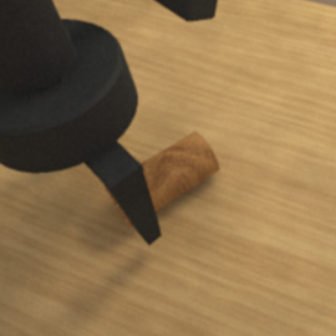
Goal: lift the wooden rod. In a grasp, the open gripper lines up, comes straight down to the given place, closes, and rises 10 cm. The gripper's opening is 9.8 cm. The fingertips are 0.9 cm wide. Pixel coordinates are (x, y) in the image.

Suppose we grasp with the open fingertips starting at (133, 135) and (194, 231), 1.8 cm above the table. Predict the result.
It's held firmly, and lifts cleanly.
